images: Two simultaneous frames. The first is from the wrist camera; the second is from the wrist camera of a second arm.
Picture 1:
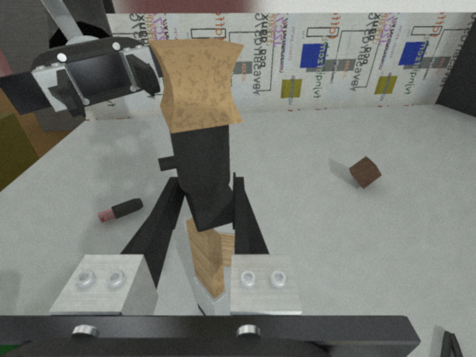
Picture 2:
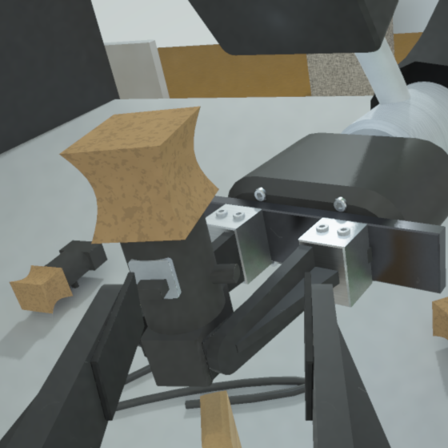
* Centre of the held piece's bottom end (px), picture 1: (207, 206)
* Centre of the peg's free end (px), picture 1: (202, 225)
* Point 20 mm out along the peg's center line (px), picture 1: (198, 197)
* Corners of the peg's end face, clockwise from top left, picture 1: (189, 218), (197, 214), (215, 232), (208, 237)
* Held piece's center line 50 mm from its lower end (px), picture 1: (197, 104)
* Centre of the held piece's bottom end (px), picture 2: (198, 353)
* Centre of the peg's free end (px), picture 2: (213, 412)
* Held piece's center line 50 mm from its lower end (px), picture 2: (155, 203)
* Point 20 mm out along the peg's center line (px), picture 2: (198, 362)
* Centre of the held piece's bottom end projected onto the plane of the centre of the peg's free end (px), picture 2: (211, 397)
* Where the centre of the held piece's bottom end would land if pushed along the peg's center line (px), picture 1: (210, 232)
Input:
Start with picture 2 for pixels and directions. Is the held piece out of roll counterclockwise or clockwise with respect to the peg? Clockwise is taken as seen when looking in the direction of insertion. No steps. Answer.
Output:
Clockwise
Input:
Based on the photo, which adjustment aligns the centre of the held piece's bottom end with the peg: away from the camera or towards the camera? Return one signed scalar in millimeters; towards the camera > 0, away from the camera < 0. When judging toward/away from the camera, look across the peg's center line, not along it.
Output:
6.9
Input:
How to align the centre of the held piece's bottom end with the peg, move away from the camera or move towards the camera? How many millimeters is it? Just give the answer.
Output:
Towards, 6.9 mm
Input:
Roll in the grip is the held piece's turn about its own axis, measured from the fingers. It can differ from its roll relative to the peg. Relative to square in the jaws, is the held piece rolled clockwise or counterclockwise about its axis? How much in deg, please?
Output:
Counterclockwise, 22 degrees
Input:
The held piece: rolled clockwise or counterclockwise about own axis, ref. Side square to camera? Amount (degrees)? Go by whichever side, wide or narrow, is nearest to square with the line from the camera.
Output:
Clockwise, 27 degrees
